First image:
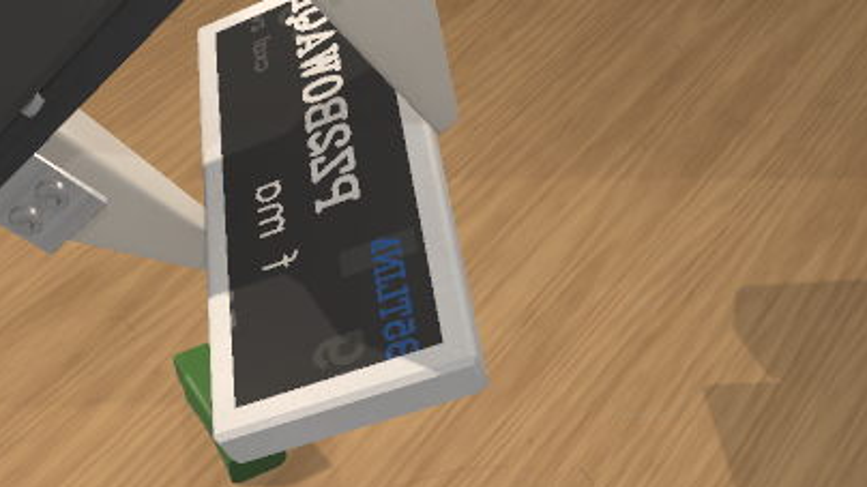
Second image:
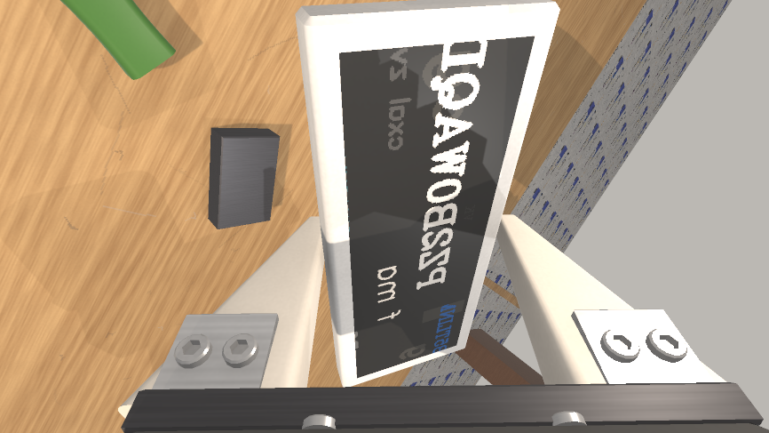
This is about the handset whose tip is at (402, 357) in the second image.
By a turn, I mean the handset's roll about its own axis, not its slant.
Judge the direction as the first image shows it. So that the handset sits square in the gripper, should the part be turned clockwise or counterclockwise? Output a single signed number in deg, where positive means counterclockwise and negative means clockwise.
19
